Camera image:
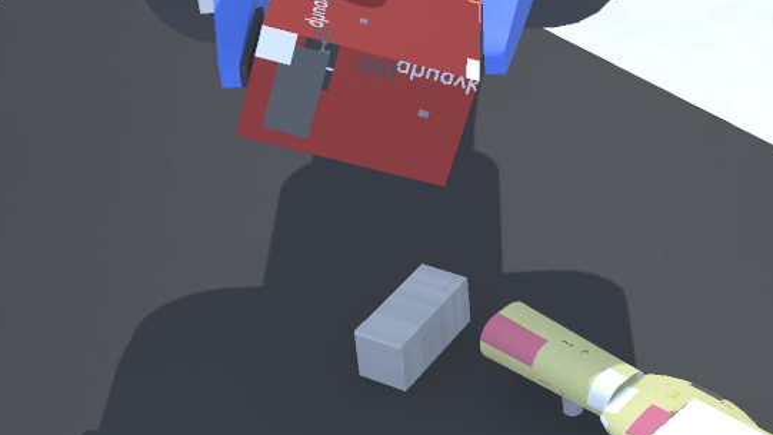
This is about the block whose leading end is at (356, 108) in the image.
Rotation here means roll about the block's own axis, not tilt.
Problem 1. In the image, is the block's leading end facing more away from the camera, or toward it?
Toward
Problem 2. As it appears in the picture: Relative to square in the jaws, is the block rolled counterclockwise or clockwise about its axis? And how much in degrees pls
19 degrees clockwise
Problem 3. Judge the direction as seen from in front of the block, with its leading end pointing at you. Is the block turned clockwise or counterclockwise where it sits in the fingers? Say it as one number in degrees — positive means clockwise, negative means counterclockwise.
19
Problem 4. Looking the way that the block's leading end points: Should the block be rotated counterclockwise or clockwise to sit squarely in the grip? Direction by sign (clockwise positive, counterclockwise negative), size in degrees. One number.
19
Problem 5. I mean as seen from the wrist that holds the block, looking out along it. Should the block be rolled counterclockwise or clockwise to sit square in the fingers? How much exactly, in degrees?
19 degrees clockwise
